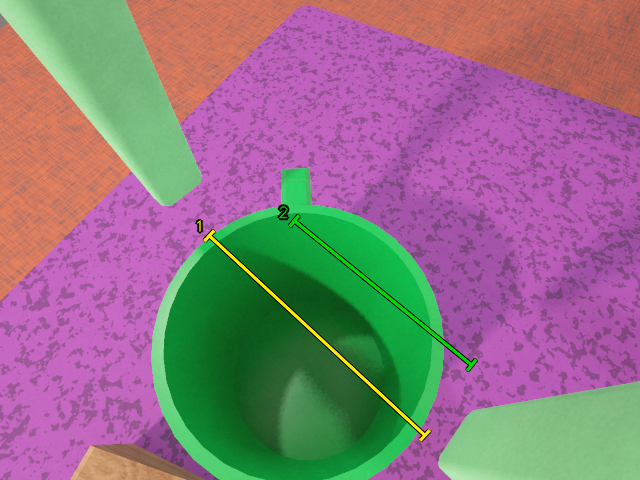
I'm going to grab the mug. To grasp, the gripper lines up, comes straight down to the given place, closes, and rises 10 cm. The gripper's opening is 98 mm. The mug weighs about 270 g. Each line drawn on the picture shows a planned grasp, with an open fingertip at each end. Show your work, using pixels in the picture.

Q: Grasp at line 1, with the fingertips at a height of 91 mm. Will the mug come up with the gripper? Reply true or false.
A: Open fingertips: (209, 235) and (424, 435)
Way in: clear.
The fingers overlap it by 11 mm from their tips.
Width at the pads: 86 mm
Once gripped, the pads press on it head-on.
Weight: about 270 g
Center of mass: (305, 346), 2 mm horizontally from the middle of where it's gripped
The pads can hold that.
Answer: true
